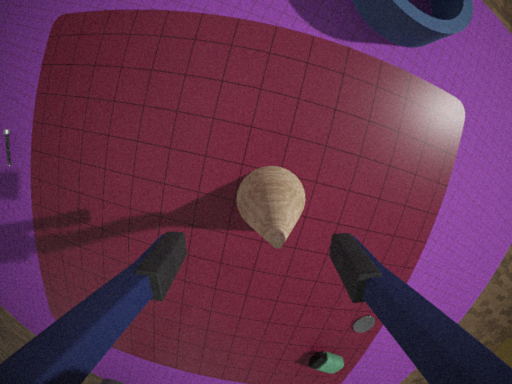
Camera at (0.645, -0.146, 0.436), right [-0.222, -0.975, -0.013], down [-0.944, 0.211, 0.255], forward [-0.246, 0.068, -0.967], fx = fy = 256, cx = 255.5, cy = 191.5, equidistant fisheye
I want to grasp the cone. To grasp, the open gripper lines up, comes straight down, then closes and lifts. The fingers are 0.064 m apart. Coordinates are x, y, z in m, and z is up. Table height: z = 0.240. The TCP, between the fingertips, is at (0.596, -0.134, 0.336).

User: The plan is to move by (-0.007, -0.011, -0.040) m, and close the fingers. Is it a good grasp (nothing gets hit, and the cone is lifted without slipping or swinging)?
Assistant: Yes.

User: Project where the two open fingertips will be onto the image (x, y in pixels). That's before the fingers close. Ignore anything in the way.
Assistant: (224, 221) and (332, 221)

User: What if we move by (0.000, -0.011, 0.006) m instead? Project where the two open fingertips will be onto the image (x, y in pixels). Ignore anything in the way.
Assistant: (206, 246) and (357, 245)
